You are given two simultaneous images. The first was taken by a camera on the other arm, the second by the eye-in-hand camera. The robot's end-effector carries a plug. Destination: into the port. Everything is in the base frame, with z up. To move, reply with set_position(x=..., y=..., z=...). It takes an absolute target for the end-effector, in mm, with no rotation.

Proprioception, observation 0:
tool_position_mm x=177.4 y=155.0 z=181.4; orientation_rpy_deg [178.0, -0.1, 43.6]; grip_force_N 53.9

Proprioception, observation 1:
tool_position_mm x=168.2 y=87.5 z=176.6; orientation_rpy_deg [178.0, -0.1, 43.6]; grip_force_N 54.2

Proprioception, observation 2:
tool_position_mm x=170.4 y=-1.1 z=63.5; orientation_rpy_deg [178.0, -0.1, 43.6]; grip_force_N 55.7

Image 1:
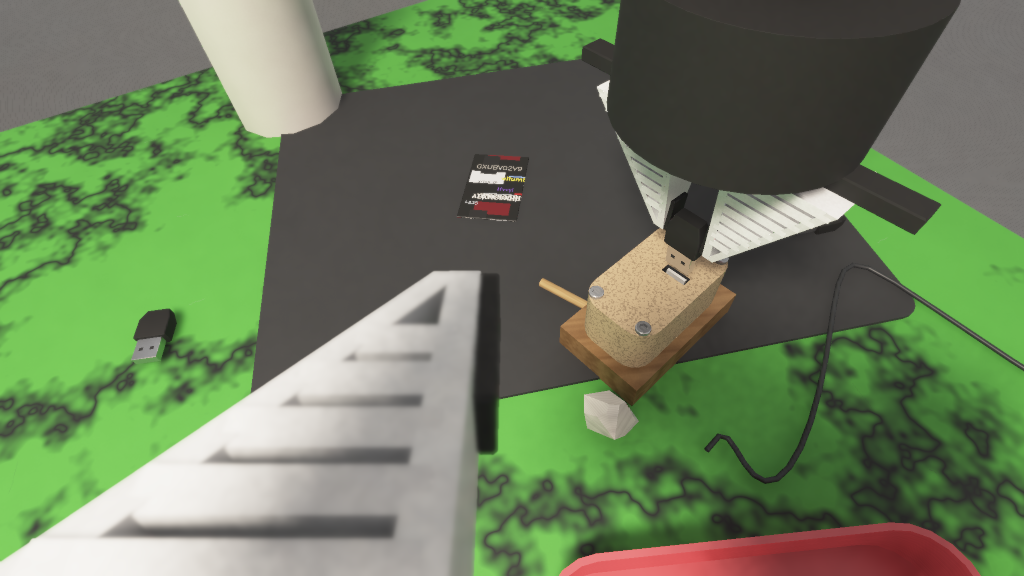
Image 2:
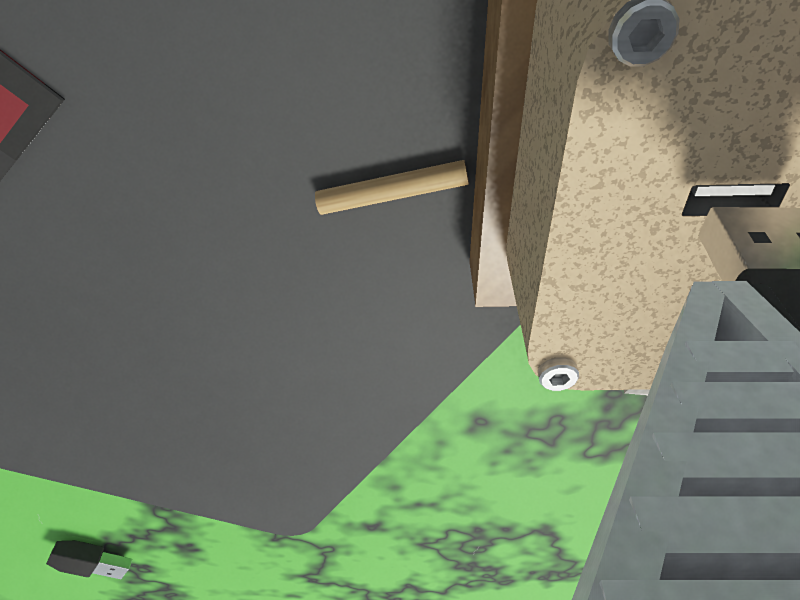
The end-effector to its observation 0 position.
set_position(x=177.4, y=155.0, z=181.4)

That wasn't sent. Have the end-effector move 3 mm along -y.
set_position(x=170.4, y=-4.1, z=63.5)
